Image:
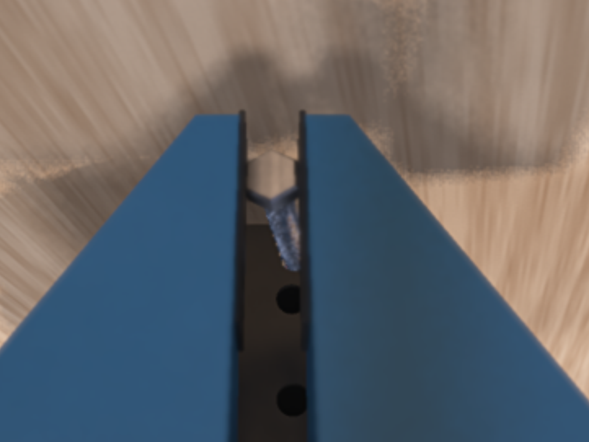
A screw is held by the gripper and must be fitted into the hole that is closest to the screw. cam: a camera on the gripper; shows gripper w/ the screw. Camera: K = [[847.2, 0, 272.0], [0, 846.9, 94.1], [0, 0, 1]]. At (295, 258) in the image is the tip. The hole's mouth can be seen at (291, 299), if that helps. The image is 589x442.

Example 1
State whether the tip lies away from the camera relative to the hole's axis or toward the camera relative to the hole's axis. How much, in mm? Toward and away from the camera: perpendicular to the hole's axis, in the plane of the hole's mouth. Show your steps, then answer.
Tip at (295, 258), hole at (291, 299)
Gap along the axis ≈ 21.6 mm
Pushed straight in, it lands at (292, 309)
Its miss has a component of 10.7 px toward the camera
Scale that way ≈ 5.95 px/mm
Offset = 10.7 / 5.95 = 1.8 mm
Final answer: toward, 1.8 mm
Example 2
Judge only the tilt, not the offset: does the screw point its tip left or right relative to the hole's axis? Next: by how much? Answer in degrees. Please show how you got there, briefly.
Tip at (295, 258)
20 mm back along its center line: (277, 196)
If it were straight, that would be at (299, 194)
The difference has a component of 22.2 px left
At about 8.23 px/mm, that's 22.2 / 8.23 = 2.7 mm
Its back end leans asin(2.7 / 20) = 8° that way, so its tip points right
Final answer: right, 8°
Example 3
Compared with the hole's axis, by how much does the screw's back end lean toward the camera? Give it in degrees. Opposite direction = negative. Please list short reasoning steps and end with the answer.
Tip at (295, 258)
20 mm back along its center line: (277, 196)
If it were straight, that would be at (299, 194)
The difference has a component of 2.0 px toward the camera
At about 7.41 px/mm, that's 2.0 / 7.41 = 0.3 mm
Its back end leans asin(0.3 / 20) = 1° that way, so its tip points away from the camera
Final answer: 1
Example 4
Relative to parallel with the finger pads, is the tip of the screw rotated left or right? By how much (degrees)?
right, 8°
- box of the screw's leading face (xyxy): [282, 245, 309, 271]
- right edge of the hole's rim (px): (307, 300)
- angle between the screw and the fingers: 90°
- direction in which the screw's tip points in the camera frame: [0.14, 0.54, 0.83]
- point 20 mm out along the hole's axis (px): (294, 250)
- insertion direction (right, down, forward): [0.00, 0.55, 0.84]
